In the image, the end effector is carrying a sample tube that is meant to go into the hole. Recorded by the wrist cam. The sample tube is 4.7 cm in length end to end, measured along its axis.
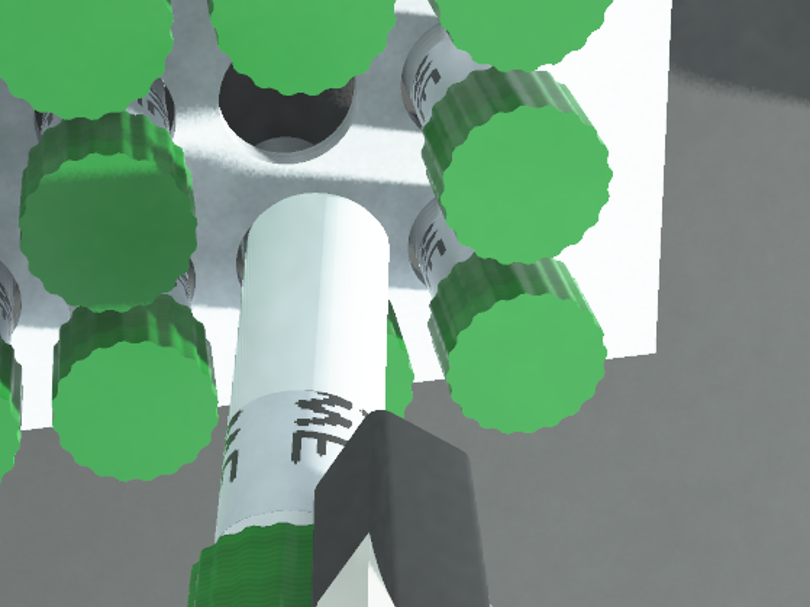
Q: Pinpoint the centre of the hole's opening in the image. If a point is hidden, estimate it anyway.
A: [288, 99]
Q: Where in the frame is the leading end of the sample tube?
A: [318, 239]
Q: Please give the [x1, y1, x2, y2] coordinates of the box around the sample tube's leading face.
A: [255, 193, 381, 283]
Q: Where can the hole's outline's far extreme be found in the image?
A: [305, 161]
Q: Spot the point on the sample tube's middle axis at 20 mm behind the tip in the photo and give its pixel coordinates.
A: [306, 413]
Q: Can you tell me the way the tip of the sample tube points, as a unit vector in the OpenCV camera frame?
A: [0.05, -0.76, 0.65]
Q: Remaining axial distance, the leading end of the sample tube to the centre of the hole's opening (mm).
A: 27.4 mm
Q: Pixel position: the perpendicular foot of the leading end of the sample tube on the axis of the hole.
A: [321, 217]
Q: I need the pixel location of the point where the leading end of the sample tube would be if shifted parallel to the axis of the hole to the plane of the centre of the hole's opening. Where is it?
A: [286, 120]
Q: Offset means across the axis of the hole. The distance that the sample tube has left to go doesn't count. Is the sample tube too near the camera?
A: No
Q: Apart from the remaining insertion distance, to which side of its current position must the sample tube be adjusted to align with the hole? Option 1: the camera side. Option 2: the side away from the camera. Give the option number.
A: 1
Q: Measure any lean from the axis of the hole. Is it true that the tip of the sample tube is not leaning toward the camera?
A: No
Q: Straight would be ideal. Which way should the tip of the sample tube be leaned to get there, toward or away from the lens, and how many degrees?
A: Away from the lens, 16°
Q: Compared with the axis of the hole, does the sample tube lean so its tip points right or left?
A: Right
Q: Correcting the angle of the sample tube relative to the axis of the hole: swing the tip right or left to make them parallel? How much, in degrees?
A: Left, 13°
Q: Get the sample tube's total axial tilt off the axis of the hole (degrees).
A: 20°
